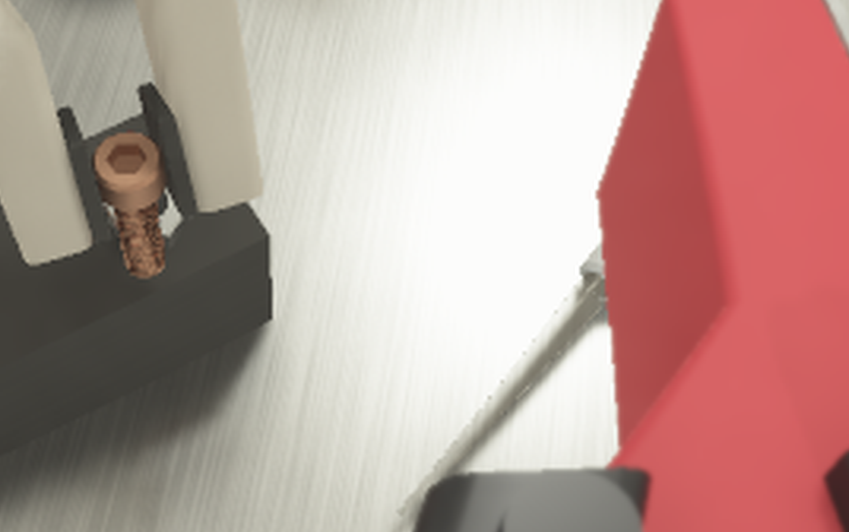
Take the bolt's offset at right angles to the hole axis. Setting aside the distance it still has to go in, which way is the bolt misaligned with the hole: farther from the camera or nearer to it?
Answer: Nearer
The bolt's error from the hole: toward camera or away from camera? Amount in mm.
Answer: Toward camera, 10.7 mm.
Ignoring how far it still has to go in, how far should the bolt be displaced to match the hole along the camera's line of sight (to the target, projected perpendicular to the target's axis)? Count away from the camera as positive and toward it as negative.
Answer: +10.7 mm
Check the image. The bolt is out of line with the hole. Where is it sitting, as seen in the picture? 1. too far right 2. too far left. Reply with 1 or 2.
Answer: 2
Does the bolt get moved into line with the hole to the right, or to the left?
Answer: right
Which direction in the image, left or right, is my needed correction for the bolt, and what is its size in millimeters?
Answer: Right, 1.9 mm
